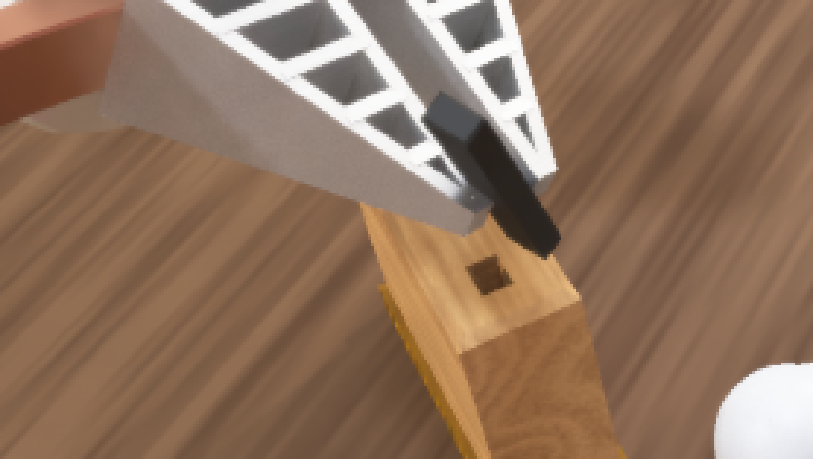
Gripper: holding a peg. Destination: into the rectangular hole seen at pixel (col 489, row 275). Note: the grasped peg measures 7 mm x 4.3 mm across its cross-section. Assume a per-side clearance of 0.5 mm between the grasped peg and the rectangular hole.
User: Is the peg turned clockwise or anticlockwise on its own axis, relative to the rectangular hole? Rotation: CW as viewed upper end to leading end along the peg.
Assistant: Anticlockwise
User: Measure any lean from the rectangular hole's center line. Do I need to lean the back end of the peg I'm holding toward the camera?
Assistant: No.
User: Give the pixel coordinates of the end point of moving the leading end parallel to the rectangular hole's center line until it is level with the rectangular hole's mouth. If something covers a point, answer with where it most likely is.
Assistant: (553, 306)
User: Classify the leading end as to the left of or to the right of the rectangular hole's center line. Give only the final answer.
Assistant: Right
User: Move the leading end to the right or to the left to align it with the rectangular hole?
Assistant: Left
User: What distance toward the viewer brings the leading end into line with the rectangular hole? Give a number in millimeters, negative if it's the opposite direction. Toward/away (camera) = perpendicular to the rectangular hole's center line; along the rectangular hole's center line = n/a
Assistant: -11.1
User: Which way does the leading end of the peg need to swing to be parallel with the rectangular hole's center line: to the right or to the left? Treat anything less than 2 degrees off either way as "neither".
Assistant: Left
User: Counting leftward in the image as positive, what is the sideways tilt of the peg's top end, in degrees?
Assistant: 7.0°
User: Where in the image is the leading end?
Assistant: (535, 238)
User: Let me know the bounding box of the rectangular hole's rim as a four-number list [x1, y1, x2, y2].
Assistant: [464, 254, 513, 296]
